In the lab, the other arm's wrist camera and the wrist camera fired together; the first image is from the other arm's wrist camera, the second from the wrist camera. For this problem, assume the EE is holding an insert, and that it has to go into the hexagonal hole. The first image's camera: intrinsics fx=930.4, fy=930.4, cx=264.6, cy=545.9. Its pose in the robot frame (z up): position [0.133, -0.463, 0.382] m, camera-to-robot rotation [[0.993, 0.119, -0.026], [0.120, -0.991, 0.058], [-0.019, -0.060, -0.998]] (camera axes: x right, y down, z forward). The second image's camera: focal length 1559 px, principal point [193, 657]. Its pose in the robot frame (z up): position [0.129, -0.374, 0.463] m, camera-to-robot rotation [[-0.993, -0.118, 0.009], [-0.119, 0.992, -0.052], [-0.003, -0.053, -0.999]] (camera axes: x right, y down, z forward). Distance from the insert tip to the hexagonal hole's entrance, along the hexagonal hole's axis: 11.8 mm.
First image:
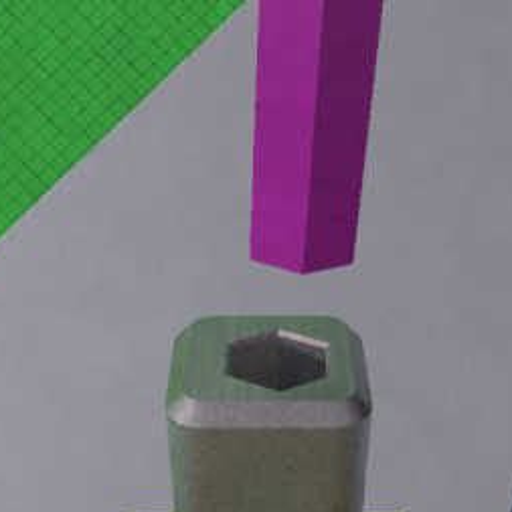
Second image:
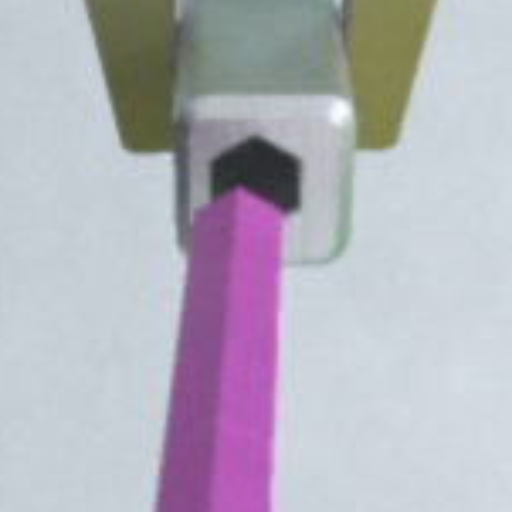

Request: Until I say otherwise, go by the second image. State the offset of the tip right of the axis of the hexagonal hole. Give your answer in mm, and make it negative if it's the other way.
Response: -1.9
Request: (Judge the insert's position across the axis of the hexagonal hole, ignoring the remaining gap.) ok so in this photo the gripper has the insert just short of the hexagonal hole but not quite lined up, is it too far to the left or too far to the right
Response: too far to the left
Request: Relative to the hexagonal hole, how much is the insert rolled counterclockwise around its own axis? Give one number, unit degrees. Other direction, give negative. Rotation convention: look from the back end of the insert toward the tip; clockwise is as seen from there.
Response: 0
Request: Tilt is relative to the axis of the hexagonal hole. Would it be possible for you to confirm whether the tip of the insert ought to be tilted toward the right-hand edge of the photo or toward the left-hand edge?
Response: It ought to be tilted toward the left-hand edge.
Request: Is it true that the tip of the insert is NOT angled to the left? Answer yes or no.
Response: yes
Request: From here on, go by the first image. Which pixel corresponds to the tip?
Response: [300, 249]
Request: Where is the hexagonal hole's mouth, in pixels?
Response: [279, 359]
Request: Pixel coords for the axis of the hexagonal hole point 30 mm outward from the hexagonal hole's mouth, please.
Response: [282, 35]
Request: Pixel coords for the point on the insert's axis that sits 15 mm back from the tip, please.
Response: [313, 78]
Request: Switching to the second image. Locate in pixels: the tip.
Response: [238, 235]
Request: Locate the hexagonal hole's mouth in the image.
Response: [254, 186]
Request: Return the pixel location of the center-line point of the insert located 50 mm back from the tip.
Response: [215, 510]
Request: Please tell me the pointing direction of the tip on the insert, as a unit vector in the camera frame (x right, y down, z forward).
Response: [0.06, -0.67, 0.74]
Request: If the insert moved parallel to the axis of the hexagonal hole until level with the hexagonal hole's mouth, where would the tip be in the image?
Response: [237, 186]
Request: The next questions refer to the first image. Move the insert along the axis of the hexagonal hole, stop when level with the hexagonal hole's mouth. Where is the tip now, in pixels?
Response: [297, 358]
